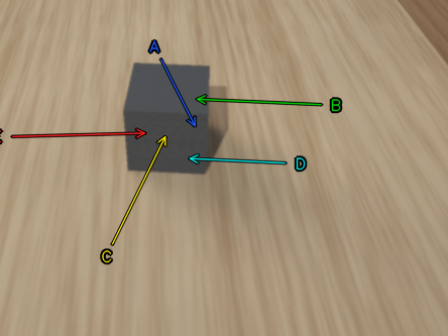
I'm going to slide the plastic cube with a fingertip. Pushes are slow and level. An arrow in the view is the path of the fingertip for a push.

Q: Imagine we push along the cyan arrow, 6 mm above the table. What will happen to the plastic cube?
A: It slides, and turns clockwise by about 35° (seen from above).
